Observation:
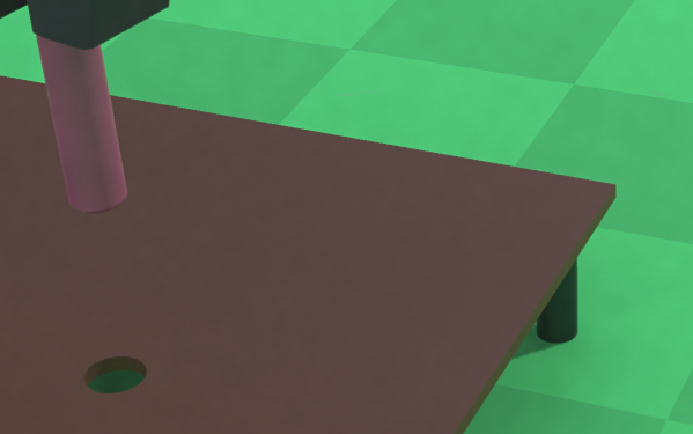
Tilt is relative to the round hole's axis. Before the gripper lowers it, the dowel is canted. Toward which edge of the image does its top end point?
Left
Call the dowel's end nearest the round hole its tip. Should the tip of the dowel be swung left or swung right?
It should be swung left.
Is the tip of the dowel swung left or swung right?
It's swung right.
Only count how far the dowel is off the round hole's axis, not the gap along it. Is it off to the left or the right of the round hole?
right
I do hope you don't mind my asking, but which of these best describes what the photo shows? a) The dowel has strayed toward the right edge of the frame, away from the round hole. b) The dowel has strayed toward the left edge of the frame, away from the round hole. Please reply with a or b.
a
